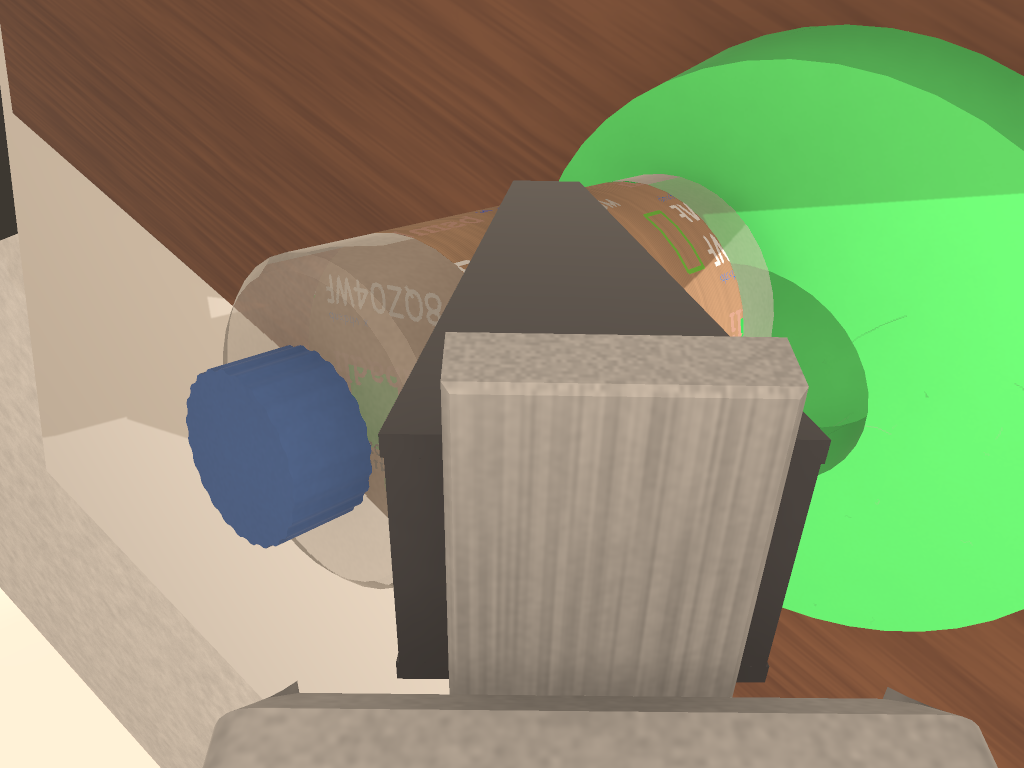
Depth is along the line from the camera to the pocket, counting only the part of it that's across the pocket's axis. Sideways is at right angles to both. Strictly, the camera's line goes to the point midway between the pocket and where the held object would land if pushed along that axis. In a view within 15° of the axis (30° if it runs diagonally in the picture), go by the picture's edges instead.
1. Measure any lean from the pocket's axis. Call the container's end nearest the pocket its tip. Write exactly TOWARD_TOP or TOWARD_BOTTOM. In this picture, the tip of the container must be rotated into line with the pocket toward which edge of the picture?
TOWARD_TOP
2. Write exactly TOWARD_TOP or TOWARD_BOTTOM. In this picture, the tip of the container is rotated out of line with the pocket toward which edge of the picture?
TOWARD_BOTTOM
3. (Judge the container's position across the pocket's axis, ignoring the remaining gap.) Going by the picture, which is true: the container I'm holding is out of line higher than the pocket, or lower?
higher
